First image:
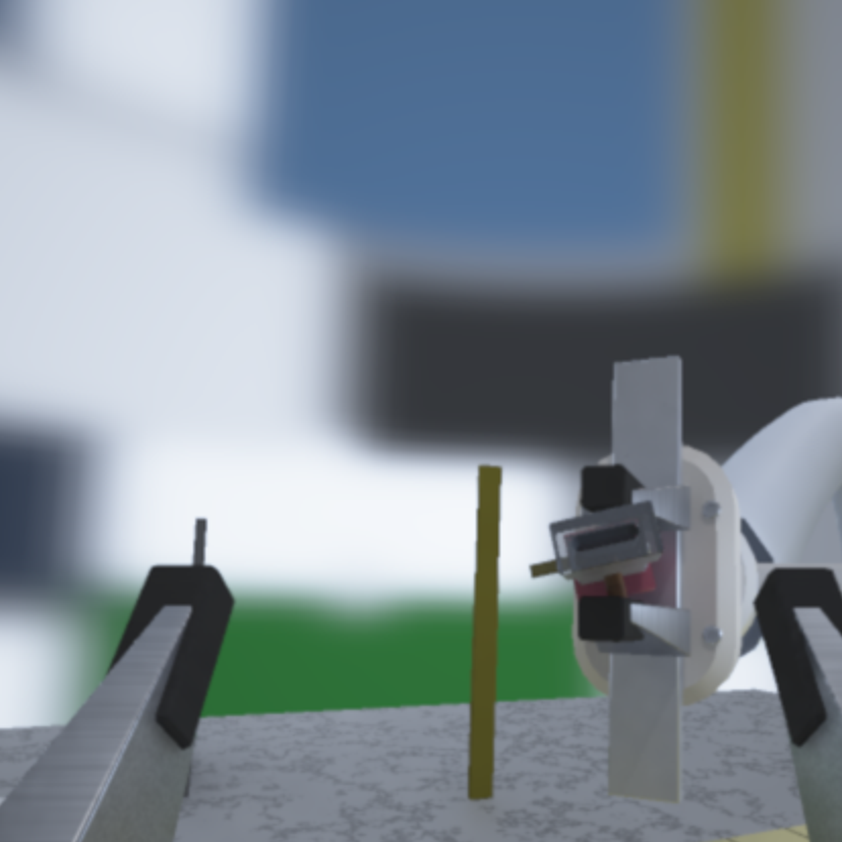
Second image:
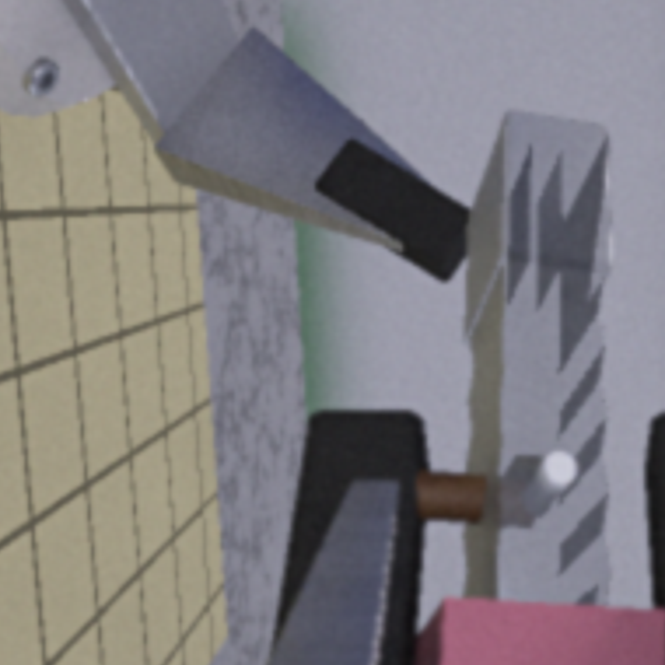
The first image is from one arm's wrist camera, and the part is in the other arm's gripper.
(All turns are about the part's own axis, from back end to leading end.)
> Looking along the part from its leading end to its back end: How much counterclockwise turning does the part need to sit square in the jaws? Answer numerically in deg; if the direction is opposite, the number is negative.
-14
